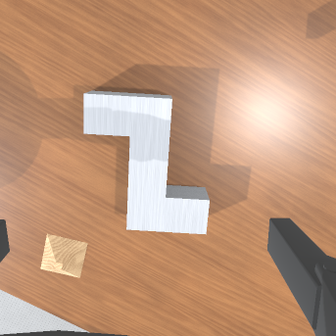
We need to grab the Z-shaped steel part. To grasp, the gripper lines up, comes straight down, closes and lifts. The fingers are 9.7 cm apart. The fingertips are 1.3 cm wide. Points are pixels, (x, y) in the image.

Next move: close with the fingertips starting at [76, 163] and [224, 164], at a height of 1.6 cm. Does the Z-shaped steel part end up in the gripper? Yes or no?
Yes
